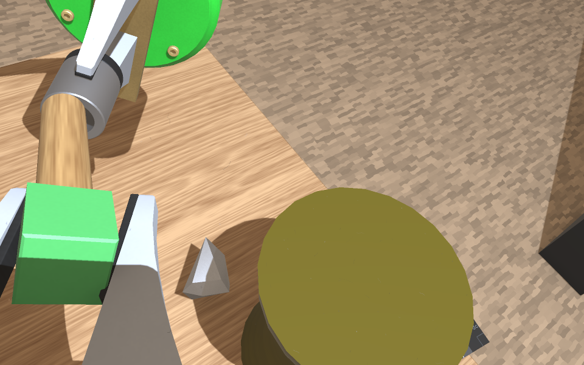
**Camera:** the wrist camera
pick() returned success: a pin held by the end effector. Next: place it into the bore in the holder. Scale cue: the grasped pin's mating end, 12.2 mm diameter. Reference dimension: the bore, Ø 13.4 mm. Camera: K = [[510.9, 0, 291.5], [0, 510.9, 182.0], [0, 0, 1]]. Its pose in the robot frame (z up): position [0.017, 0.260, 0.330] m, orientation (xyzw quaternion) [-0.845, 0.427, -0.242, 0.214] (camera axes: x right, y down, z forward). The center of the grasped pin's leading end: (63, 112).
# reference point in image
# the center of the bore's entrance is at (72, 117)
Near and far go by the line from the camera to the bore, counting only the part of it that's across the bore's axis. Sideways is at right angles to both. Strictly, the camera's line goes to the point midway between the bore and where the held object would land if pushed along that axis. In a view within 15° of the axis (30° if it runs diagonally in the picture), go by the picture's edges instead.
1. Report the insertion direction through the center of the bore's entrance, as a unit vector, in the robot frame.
[0.87, 0.49, -0.10]
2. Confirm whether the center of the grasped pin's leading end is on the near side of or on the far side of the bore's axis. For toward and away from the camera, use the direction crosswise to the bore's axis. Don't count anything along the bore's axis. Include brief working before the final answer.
Tip at (63, 112), bore at (72, 117)
Gap along the axis ≈ 4.1 mm
Pushed straight in, it lands at (68, 103)
Its miss has a component of 10.8 px to the near side
Scale that way ≈ 2.24 px/mm
Offset = 10.8 / 2.24 = 4.8 mm
Answer: near side
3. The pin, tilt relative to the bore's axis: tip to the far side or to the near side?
far side
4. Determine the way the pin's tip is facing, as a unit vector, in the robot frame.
[0.59, 0.69, -0.41]
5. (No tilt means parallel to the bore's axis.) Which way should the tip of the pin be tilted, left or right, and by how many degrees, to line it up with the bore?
Right, 10 degrees
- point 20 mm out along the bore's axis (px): (50, 163)
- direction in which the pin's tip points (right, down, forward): [-0.35, -0.51, 0.78]
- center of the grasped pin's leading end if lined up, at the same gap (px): (68, 126)
